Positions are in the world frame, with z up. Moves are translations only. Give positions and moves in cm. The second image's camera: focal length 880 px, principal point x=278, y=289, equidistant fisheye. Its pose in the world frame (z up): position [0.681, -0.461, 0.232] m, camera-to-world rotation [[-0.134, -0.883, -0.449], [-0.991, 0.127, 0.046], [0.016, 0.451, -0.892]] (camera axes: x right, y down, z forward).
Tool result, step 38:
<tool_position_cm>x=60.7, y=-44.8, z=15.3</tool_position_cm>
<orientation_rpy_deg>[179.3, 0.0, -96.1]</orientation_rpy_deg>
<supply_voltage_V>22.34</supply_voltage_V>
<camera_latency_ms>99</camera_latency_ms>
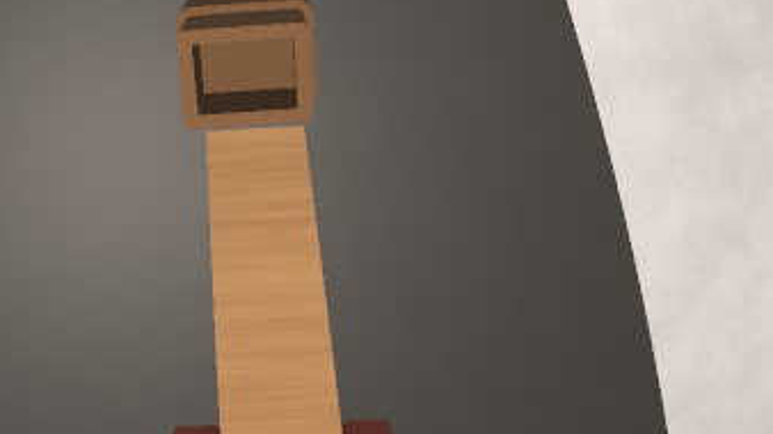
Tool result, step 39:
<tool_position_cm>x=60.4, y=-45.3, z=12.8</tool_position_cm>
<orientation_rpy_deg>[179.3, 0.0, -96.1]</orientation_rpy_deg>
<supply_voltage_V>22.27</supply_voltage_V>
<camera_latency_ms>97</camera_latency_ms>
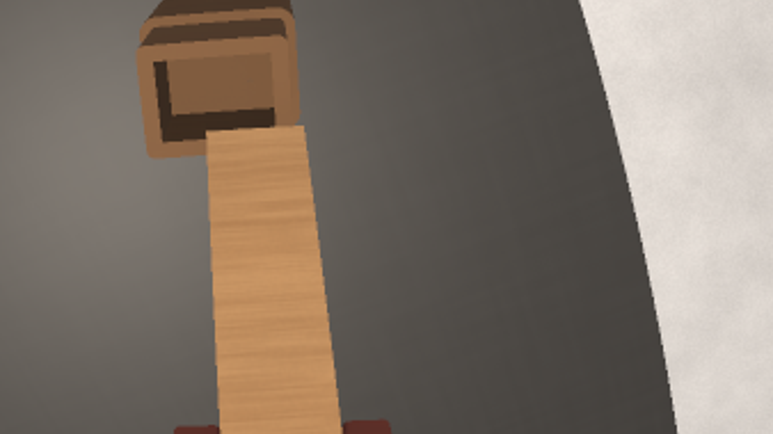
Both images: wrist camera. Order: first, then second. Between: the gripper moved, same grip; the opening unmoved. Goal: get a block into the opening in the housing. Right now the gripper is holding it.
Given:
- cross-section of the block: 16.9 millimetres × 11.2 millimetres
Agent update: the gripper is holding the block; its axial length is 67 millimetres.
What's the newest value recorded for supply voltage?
22.27 V
